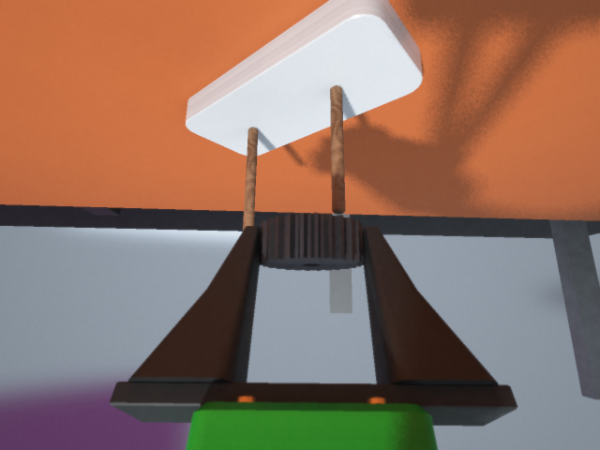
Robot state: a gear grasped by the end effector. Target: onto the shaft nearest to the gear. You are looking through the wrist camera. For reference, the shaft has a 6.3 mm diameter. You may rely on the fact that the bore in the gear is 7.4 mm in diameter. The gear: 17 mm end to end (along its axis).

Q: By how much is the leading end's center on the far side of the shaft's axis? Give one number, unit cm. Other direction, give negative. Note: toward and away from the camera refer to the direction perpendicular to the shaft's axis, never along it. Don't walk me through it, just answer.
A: -1.05
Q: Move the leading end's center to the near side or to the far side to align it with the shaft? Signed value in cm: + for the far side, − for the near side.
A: +1.05
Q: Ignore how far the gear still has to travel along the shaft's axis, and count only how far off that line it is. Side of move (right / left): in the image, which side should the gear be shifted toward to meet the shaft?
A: Right
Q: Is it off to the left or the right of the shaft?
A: left
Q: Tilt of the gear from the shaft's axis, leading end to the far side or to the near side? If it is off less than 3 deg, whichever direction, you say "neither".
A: neither
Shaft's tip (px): [338, 212]
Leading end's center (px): [311, 226]
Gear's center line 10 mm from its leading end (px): [311, 249]
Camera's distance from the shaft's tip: 15.5 cm
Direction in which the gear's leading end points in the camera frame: [0.00, -0.97, 0.25]
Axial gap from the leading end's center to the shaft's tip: 0.91 cm
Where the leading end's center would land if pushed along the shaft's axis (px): [311, 206]
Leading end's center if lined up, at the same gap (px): [339, 231]
